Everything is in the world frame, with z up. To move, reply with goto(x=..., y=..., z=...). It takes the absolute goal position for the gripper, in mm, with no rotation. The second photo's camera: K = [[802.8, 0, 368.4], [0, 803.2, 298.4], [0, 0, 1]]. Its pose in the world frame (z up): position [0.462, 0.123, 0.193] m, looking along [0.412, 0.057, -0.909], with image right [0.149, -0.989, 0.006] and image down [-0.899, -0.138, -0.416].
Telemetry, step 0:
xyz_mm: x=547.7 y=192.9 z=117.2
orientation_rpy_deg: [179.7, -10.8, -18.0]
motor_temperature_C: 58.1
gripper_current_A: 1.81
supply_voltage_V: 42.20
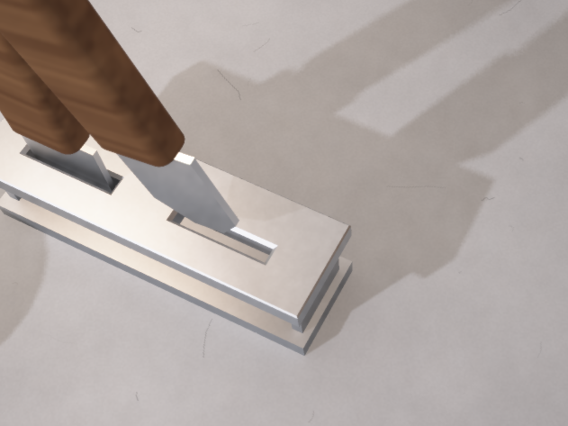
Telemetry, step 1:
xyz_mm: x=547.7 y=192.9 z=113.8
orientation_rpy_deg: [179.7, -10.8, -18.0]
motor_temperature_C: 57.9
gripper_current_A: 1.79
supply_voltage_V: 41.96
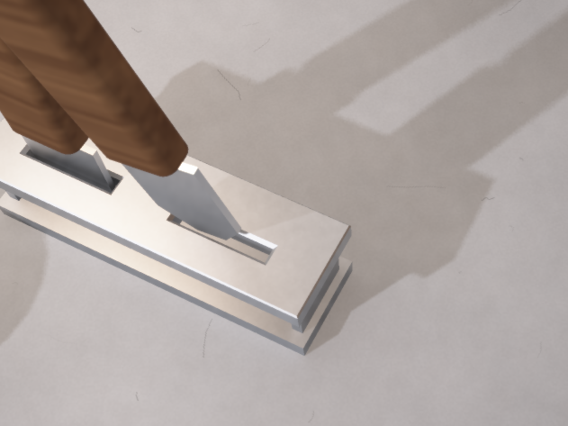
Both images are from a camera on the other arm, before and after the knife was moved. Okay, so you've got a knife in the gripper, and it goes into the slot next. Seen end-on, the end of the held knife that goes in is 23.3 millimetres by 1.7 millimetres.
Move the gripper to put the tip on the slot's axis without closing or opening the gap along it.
goto(x=548.8, y=191.1, z=113.8)
